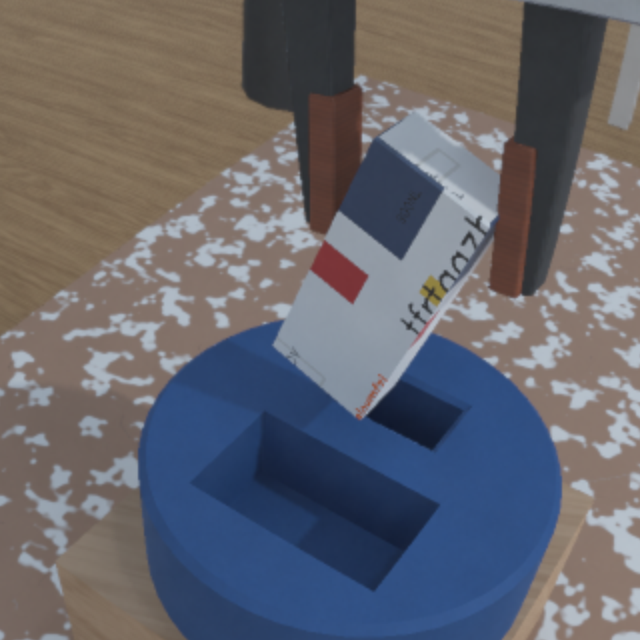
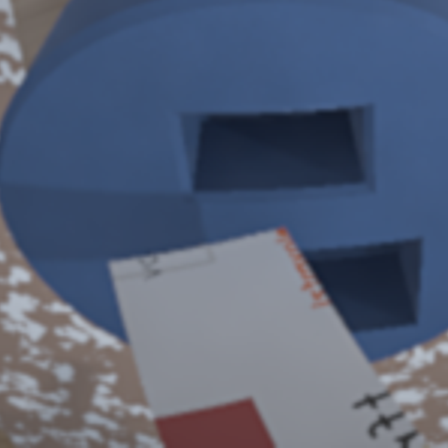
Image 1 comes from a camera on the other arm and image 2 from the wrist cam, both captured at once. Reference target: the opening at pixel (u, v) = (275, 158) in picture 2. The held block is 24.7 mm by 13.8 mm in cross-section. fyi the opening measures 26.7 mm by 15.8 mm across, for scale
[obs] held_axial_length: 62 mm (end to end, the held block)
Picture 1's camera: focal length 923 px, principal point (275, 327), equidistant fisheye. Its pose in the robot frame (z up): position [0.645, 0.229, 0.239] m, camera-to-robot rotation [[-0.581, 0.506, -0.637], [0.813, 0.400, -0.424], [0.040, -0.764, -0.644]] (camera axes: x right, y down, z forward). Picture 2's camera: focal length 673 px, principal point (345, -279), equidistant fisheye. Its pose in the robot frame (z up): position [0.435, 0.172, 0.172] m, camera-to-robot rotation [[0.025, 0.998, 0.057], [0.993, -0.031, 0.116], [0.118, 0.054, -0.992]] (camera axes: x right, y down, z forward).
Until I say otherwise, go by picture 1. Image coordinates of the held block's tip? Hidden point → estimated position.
(333, 366)
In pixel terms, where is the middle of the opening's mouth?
(399, 401)
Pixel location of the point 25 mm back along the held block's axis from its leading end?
(375, 296)
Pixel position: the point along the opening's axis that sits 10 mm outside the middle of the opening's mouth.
(404, 369)
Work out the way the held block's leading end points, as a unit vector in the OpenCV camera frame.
[-0.28, 0.59, 0.76]
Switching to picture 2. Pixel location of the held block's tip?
(202, 275)
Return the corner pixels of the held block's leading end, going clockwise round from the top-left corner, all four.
(113, 261), (279, 229), (283, 281), (128, 314)
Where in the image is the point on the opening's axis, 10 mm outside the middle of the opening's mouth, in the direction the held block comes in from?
(277, 202)
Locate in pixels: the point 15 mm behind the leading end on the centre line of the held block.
(236, 352)
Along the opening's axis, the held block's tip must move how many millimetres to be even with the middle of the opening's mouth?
13.0 mm
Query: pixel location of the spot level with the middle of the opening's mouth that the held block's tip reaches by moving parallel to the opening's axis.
(207, 215)
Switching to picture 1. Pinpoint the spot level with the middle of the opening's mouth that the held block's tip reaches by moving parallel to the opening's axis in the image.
(328, 409)
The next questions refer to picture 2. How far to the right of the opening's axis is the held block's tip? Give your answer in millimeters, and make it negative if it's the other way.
-10.1
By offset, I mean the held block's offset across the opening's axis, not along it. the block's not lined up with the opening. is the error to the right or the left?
to the left
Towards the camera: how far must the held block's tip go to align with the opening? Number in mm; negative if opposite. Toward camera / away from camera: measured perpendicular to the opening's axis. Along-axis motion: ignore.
13.4
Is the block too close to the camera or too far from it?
Too far
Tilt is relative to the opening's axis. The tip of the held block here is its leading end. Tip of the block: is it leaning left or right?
Left.
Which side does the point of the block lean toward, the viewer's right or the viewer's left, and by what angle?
The viewer's left, 18.3°
